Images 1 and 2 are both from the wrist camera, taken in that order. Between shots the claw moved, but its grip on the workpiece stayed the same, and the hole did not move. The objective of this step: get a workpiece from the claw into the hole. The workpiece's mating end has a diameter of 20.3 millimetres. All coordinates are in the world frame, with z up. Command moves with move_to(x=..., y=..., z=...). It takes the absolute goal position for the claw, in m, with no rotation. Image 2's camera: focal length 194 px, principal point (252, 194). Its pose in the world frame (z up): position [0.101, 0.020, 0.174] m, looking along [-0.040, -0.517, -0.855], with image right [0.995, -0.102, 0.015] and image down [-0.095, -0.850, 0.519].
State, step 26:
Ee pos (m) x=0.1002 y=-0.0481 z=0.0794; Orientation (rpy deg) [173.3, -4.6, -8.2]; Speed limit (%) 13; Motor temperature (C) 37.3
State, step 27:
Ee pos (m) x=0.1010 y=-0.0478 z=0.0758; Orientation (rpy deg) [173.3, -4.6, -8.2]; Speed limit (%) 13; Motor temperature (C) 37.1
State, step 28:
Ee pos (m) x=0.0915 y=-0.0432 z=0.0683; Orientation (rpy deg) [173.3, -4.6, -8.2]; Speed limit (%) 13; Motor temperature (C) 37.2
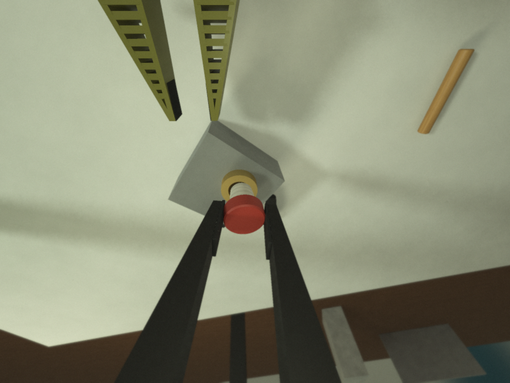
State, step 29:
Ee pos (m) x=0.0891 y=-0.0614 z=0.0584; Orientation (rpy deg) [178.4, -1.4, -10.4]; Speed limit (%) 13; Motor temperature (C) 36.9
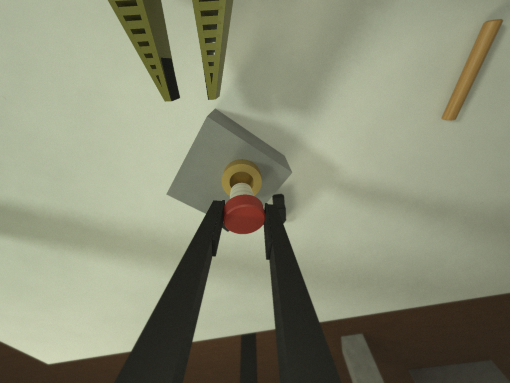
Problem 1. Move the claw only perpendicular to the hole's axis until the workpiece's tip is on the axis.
move_to(x=0.0892, y=-0.0603, z=0.0584)

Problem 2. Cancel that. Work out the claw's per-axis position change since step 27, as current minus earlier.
x=-0.0119 y=-0.0136 z=-0.0174

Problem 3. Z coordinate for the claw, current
0.0584 m
